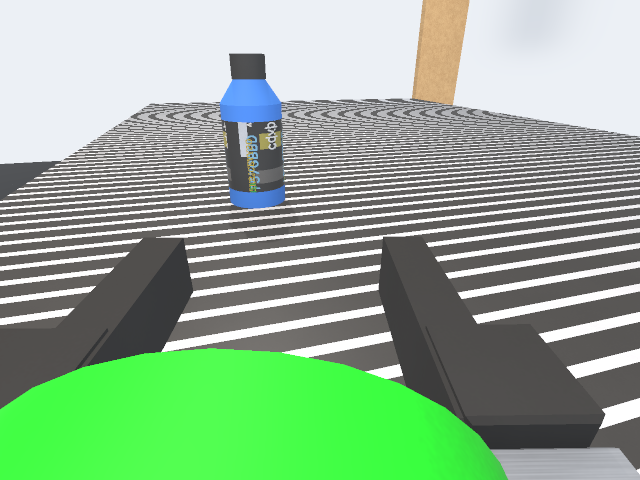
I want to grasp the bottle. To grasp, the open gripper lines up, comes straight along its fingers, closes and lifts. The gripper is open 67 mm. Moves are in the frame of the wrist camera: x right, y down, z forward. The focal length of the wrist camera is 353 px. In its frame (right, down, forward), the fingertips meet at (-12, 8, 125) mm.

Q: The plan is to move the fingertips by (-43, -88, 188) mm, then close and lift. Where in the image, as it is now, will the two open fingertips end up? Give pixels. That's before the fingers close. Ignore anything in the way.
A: (220, 149) and (295, 149)

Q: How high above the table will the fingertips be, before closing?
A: 47 mm

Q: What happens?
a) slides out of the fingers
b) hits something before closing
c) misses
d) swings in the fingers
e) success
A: e

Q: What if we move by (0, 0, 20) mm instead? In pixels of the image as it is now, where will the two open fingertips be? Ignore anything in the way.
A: (208, 260) and (372, 259)

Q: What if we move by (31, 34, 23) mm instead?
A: (284, 340) and (444, 339)

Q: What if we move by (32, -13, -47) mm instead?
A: (258, 216) and (560, 215)

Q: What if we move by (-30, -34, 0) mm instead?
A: (103, 166) and (294, 166)

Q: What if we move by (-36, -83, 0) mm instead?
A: (86, 27) and (277, 28)

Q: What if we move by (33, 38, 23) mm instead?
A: (288, 351) and (447, 349)
